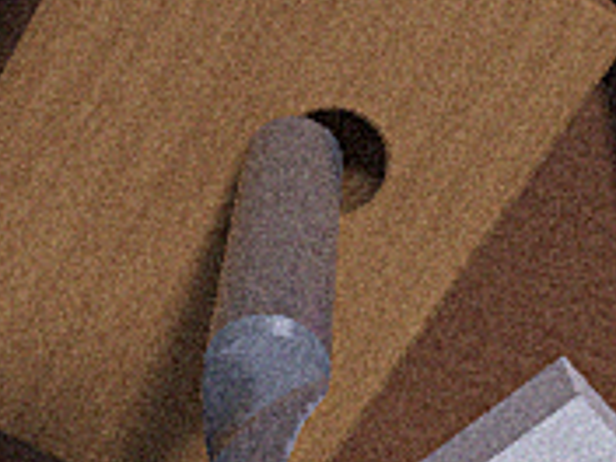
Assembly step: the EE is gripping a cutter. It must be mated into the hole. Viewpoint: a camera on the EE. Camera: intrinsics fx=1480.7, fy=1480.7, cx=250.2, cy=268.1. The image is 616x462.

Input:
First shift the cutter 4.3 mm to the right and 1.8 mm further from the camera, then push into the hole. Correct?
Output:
Not yet. Tilt the cutter's rear end 5° to the right and 5° nearer to the camera, pivoting on its leading end. Then make that move, and push it straight in.
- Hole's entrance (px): (331, 165)
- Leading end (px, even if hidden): (293, 157)
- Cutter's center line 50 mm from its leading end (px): (264, 391)
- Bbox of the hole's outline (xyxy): [274, 111, 387, 218]
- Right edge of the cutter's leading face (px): (332, 154)
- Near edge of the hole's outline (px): (325, 111)
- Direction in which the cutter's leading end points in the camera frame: [0.08, -0.48, 0.87]
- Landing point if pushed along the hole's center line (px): (293, 155)
